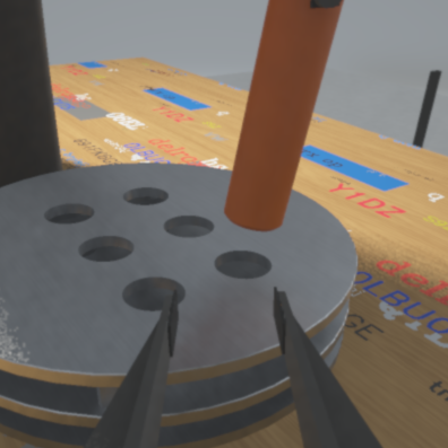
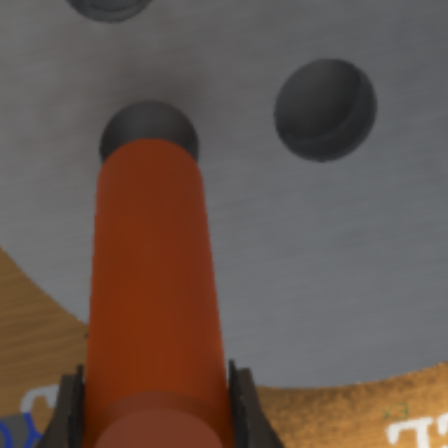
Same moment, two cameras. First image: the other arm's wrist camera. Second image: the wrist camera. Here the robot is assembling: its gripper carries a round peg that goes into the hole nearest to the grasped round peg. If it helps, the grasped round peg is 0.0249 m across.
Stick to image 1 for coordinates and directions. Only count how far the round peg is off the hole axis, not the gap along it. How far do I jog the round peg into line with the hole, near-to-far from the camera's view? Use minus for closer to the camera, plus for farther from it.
-1 mm
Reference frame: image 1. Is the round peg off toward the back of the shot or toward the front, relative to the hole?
Toward the back
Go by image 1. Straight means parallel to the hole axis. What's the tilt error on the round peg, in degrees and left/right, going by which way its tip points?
8.9° left
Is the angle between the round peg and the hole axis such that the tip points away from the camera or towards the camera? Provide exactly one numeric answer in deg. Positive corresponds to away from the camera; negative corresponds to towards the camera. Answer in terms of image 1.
-5.0
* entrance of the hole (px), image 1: (242, 264)
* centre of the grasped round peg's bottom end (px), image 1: (252, 221)
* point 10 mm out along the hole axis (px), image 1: (244, 243)
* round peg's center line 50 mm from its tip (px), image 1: (282, 95)
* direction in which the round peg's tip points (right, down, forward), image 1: [-0.18, 0.85, 0.50]
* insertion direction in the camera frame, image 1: [-0.02, 0.82, 0.57]
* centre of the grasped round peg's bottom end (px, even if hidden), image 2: (149, 185)
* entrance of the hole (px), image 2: (149, 151)
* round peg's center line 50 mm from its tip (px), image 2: (153, 300)
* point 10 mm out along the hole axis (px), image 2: (149, 162)
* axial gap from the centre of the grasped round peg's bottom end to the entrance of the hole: 0.020 m
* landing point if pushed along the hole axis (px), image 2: (149, 162)
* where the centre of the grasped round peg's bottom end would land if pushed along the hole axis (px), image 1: (248, 263)
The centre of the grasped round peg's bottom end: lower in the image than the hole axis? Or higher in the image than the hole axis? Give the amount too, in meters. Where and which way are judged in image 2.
lower, 0.003 m
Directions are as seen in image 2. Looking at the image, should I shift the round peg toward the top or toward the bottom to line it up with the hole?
Shift it toward the top of the image.
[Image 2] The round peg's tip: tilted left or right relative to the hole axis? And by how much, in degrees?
left, 0.5 deg
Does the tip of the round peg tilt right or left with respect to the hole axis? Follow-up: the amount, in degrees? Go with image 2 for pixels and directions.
left, 0.5 deg
